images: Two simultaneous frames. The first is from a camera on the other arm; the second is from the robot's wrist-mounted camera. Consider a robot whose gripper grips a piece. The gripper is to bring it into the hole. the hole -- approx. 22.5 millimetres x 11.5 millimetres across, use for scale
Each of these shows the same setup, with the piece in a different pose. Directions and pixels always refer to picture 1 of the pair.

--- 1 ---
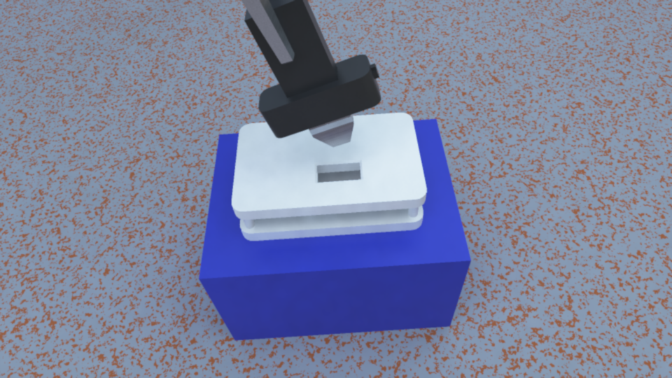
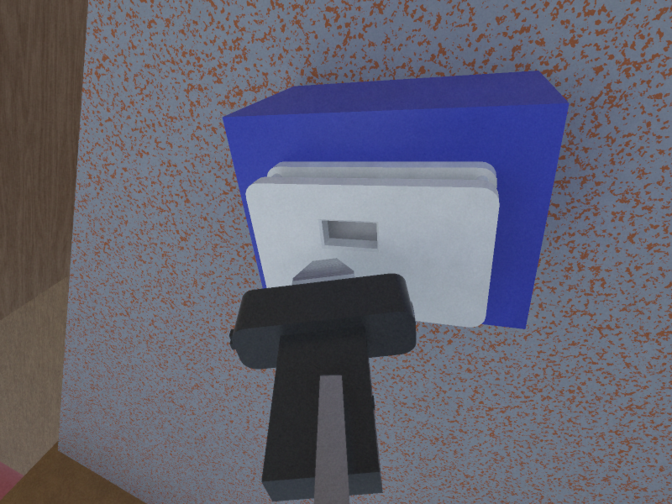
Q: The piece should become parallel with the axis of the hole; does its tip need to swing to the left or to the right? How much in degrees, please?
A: left, 17 degrees
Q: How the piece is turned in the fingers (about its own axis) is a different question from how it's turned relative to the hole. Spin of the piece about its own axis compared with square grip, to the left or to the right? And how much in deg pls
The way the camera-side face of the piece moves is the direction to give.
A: right, 8 degrees
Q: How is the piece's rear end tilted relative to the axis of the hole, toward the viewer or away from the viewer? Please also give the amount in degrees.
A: away, 6 degrees
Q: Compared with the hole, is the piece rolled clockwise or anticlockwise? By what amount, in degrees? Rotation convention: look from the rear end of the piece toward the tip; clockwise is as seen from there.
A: anticlockwise, 2 degrees

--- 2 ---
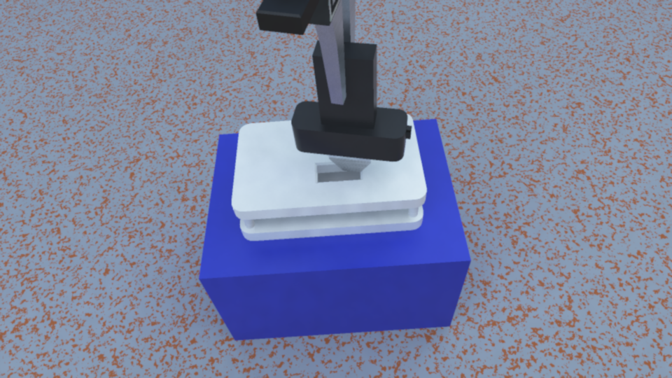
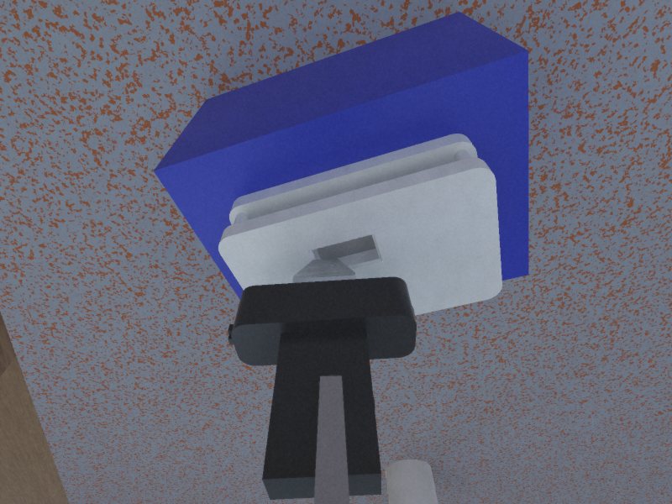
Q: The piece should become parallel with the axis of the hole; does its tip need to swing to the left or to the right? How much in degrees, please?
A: left, 1 degree
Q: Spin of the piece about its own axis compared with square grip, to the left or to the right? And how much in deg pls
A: right, 4 degrees
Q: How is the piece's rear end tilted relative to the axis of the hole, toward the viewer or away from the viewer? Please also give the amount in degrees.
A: toward, 3 degrees
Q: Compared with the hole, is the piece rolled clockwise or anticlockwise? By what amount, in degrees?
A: clockwise, 14 degrees

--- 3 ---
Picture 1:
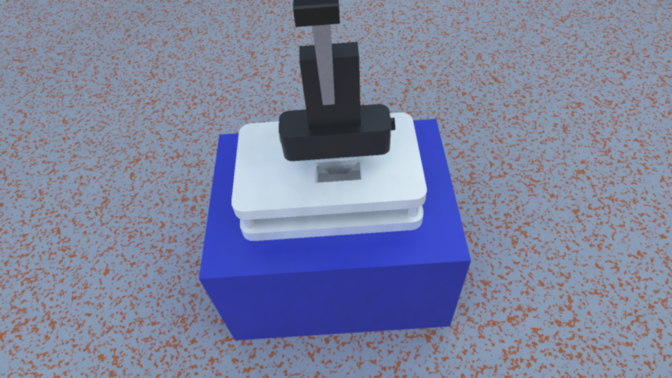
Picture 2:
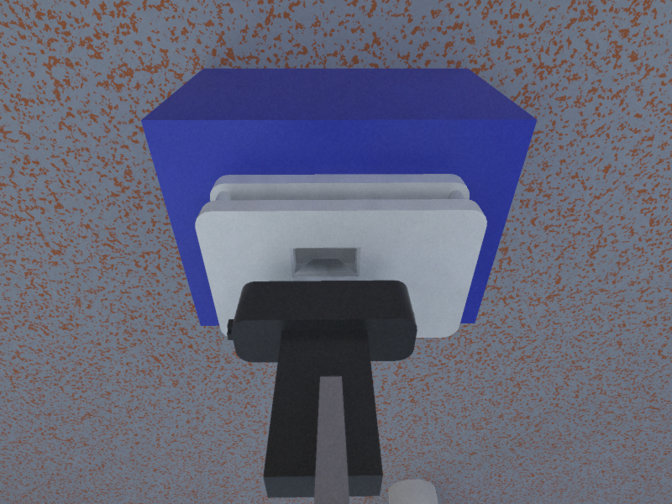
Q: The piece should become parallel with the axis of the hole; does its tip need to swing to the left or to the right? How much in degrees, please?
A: 0 degrees
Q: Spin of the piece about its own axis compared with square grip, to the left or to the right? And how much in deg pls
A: 0 degrees
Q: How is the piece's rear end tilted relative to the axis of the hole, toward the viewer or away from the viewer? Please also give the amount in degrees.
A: 0 degrees
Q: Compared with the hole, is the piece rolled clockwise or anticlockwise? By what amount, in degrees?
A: 0 degrees

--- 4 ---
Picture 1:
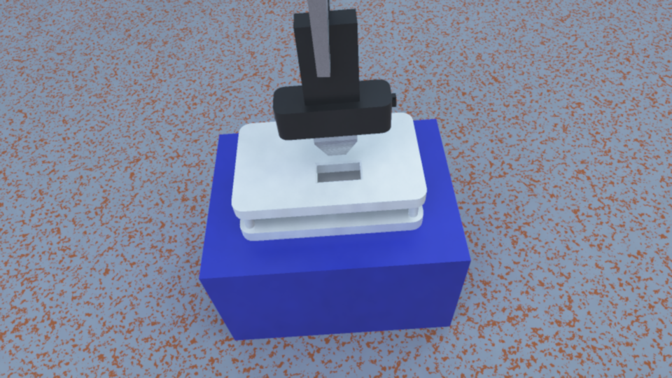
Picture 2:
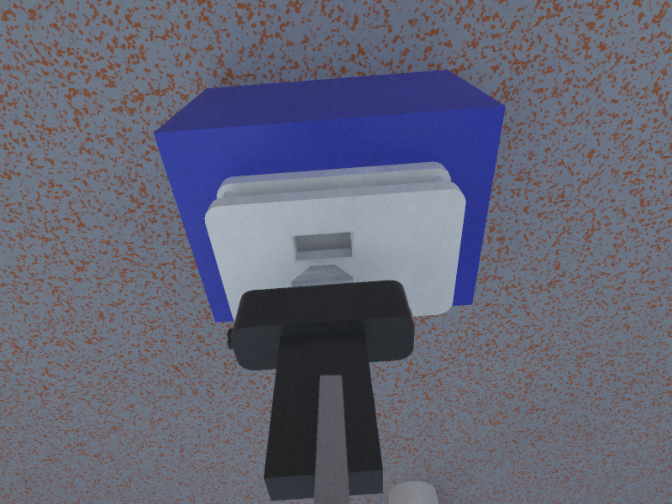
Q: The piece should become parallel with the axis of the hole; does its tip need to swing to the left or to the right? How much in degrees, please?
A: 0 degrees
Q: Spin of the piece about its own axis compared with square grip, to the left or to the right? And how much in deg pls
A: right, 4 degrees
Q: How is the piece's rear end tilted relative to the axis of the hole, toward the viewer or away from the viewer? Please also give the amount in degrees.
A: 0 degrees
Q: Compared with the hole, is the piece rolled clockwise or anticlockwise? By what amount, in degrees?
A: 0 degrees
